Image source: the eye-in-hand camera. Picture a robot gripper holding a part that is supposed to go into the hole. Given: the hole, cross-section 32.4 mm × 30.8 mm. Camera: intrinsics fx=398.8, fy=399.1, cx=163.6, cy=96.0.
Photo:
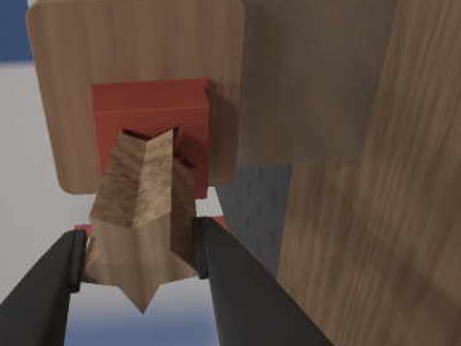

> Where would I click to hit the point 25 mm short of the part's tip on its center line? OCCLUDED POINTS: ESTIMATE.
x=144, y=202
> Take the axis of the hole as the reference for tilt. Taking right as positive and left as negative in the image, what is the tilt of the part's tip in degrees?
5°
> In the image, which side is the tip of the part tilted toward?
Right
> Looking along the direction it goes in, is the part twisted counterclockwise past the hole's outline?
Yes.
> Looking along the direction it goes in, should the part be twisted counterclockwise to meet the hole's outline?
No.
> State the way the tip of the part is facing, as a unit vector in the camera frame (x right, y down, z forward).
[0.03, -0.30, 0.95]
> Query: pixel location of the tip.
x=149, y=164
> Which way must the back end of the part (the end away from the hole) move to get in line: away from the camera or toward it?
Away from the camera
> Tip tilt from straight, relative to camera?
10° away from the camera.
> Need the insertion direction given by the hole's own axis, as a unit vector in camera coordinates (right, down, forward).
[-0.05, -0.46, 0.88]
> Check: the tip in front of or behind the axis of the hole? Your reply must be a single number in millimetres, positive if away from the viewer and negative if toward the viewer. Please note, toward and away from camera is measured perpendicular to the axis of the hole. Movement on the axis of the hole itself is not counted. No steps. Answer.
-1.2
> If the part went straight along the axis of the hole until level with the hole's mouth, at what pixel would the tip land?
x=149, y=156
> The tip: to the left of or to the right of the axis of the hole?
left
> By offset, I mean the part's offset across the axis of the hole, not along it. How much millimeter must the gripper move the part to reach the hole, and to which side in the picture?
1.7 mm to the right
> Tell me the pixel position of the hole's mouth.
x=154, y=159
